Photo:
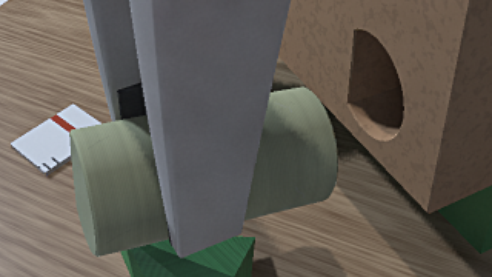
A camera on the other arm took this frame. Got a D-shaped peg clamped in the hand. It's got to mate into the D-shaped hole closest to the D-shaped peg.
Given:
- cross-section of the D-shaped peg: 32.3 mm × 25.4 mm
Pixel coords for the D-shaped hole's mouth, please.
(369,85)
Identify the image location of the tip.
(311,143)
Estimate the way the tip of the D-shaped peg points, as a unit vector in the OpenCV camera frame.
[0.83, -0.20, 0.52]
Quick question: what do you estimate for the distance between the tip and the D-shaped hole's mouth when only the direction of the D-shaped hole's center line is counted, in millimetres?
23.1 mm
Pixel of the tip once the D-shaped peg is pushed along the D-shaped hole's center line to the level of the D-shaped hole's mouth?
(379,119)
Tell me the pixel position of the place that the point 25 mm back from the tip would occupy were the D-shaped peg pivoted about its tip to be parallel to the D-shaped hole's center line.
(231,173)
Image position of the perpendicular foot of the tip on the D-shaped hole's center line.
(300,108)
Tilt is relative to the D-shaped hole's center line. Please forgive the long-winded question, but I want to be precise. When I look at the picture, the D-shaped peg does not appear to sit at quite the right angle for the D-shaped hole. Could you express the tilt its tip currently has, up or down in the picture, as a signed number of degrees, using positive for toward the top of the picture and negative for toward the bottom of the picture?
-7°
